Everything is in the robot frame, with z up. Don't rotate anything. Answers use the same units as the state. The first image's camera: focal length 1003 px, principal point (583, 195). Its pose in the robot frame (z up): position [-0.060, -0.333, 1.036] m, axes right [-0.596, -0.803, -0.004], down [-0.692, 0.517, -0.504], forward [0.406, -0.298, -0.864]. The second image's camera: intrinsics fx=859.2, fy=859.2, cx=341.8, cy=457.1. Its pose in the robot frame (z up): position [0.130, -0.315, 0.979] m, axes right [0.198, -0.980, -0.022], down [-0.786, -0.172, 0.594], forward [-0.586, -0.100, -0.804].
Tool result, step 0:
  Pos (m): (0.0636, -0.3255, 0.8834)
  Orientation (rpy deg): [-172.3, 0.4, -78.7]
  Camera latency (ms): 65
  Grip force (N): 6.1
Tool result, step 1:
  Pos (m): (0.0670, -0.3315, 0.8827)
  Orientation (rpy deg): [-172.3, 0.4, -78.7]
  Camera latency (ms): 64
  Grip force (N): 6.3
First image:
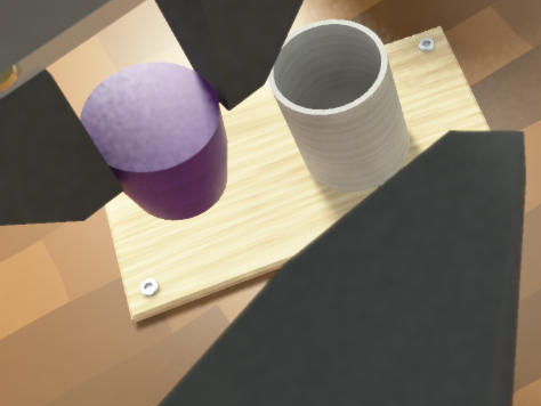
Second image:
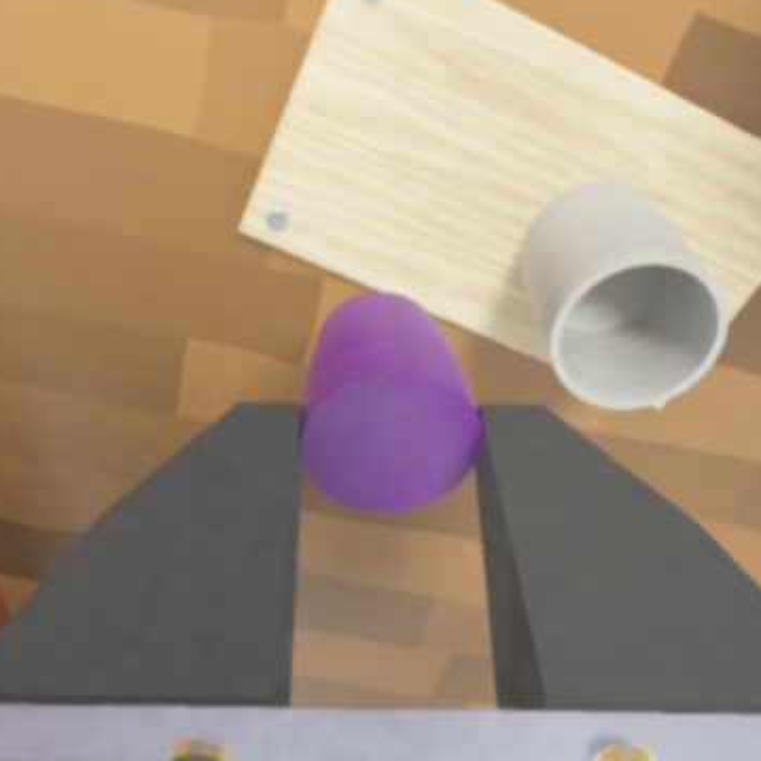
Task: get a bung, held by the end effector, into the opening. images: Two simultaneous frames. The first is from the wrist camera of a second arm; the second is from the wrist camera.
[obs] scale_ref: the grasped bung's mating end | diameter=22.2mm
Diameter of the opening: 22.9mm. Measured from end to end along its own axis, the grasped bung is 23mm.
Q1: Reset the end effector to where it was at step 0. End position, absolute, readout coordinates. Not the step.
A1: (0.0636, -0.3255, 0.8834)
